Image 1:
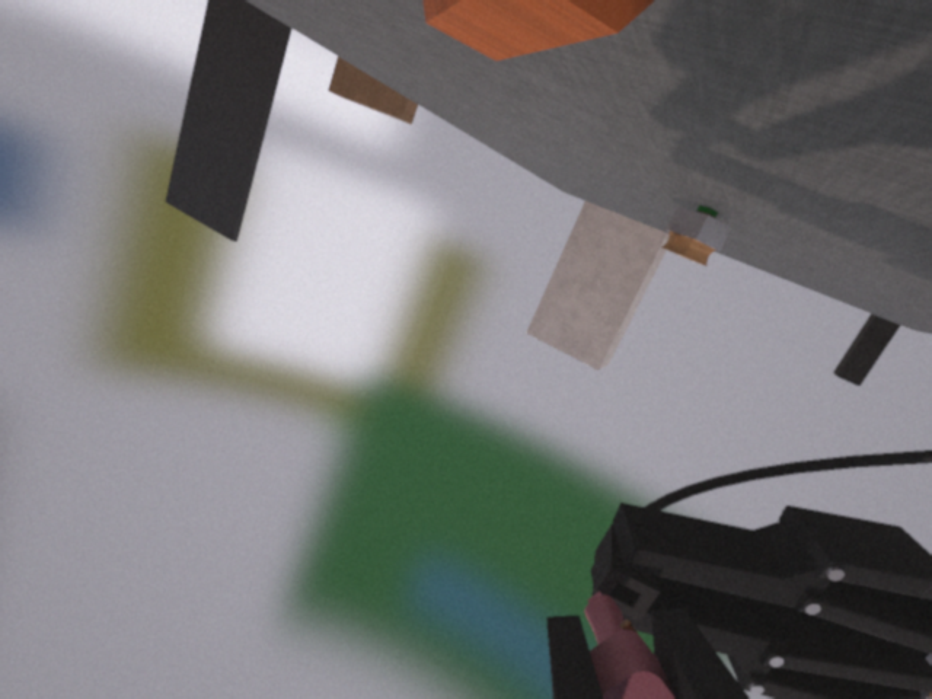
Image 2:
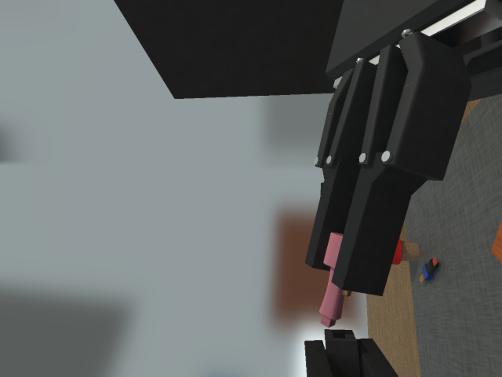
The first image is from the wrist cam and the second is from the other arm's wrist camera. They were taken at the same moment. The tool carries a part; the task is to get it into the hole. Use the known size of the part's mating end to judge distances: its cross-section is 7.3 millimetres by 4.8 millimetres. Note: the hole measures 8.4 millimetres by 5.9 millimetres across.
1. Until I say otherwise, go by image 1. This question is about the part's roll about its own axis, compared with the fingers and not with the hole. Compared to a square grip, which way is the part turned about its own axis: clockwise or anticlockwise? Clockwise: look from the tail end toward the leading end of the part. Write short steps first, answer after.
Across its leading end, its midline runs from (594, 608) to (606, 599)
Square in the fingers, that would run from (592, 604) to (607, 603)
So it's rolled about 32° anticlockwise
Answer: Anticlockwise
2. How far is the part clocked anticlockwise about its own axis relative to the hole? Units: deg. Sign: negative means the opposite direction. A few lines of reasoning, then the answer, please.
Across its leading end, its midline runs from (594, 608) to (606, 599)
Matched to the hole, that would run from (597, 610) to (603, 597)
So it's rolled about 30° clockwise
Answer: -30
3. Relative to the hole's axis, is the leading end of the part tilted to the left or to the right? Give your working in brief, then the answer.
Leading end at (600, 604)
30 mm back along its center line: (622, 664)
If it were straight, that would be at (596, 685)
The difference has a component of 26.1 px to the right
At about 3.85 px/mm, that's 26.1 / 3.85 = 6.8 mm
Its tail end leans asin(6.8 / 30) = 13° that way, so its leading end points to the left
Answer: Left
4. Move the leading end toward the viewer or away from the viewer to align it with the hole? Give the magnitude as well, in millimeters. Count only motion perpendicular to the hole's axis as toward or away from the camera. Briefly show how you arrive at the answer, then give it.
Image 1: leading end at (600, 604), hole at (625, 595)
Image 2: leading end at (327, 324), hole at (339, 334)
Let g be the gap along the axis, d the offset away from image 1's camera, and s the offset to the right in image 1
s ≈ -7.9 mm
In image 1 it looks 3.4 mm out along the axis: 0.66 g + 0.75 d + 0.02 s = 3.4
In image 2 it looks 4.7 mm out along the axis: 0.95 g - 0.15 d - 0.26 s = 4.7
Solving: g = 3.1 mm, d = 2.0 mm
Answer: Toward, 2.0 mm
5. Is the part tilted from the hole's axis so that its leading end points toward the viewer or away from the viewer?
Away
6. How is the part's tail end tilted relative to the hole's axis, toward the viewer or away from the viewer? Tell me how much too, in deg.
Toward, 14 deg
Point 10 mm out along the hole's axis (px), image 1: (625, 618)
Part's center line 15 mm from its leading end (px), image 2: (334, 296)
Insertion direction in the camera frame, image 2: [0.04, 0.98, -0.17]
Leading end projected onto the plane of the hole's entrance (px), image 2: (328, 330)
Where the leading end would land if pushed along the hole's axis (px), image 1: (600, 597)
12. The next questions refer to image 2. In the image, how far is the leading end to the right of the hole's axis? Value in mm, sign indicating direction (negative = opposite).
-5.5
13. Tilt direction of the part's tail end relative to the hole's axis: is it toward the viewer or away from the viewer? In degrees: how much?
Toward, 5 deg
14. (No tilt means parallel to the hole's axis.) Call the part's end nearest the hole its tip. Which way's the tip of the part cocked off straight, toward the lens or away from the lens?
Away
